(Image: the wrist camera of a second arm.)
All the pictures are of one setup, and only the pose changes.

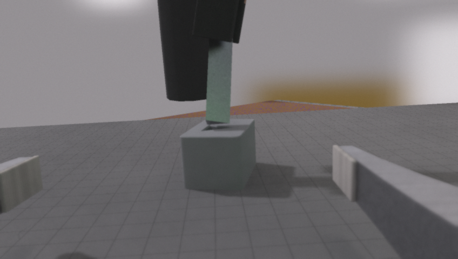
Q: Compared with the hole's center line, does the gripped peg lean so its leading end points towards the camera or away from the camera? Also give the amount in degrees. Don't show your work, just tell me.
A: towards, 20°
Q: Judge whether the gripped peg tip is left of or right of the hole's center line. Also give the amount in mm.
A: 0 mm
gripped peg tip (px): [214, 122]
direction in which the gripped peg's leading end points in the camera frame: [-0.03, 0.99, -0.16]

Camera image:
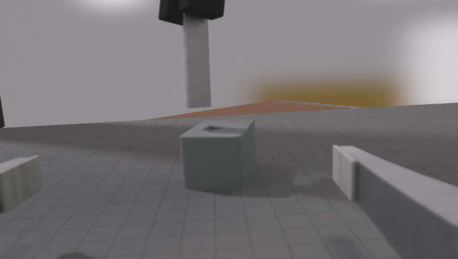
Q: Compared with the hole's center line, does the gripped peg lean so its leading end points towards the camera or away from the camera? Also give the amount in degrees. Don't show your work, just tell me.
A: towards, 4°
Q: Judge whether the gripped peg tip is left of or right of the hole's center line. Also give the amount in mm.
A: left, 8 mm
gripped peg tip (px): [195, 107]
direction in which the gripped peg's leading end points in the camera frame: [0.03, 0.99, 0.12]

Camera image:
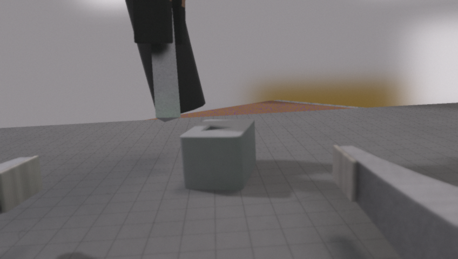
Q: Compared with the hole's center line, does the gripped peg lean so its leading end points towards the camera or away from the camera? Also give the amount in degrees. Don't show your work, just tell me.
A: towards, 21°
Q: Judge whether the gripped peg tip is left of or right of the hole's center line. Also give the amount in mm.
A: left, 23 mm
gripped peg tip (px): [167, 119]
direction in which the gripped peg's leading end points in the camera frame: [0.10, 0.98, -0.17]

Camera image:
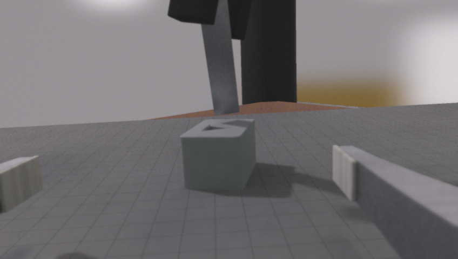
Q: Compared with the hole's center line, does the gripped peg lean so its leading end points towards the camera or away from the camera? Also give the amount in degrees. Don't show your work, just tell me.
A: away, 20°
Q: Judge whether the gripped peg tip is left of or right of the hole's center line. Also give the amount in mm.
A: right, 6 mm
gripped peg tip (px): [226, 110]
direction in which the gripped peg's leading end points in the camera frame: [0.11, 0.85, 0.52]

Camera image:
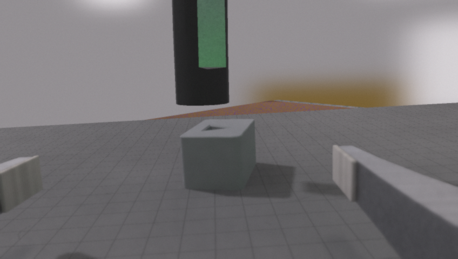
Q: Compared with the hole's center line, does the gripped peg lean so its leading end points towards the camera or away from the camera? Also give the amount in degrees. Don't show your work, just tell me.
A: towards, 7°
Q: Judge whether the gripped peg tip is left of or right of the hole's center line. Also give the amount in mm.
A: 0 mm
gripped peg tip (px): [210, 67]
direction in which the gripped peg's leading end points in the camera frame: [0.02, 1.00, 0.08]

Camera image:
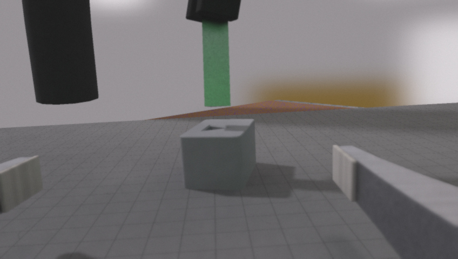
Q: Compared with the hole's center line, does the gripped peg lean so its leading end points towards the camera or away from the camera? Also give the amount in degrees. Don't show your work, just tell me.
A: towards, 9°
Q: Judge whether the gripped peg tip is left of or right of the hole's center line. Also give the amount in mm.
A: right, 1 mm
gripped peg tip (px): [215, 106]
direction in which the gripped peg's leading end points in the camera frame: [0.03, 1.00, 0.03]

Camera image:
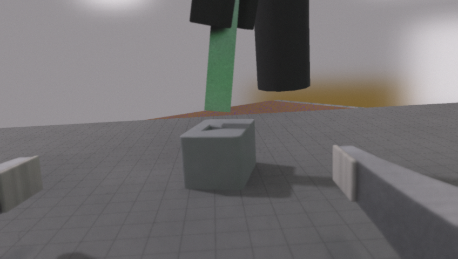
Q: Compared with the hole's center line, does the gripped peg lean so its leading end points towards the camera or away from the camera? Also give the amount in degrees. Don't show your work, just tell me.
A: towards, 9°
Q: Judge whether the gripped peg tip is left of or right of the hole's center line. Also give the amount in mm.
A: right, 1 mm
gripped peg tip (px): [215, 111]
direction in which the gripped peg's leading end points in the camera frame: [-0.08, 1.00, 0.04]

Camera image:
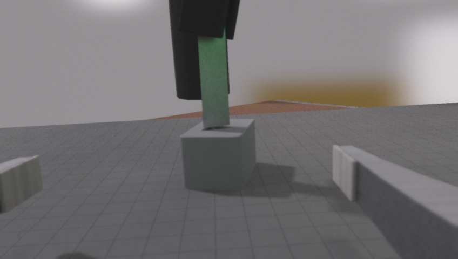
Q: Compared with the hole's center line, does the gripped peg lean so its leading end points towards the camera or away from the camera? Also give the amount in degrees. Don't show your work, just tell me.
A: 0°
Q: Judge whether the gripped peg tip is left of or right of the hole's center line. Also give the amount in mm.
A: 0 mm
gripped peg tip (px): [214, 125]
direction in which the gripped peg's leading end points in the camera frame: [0.05, 0.98, 0.19]
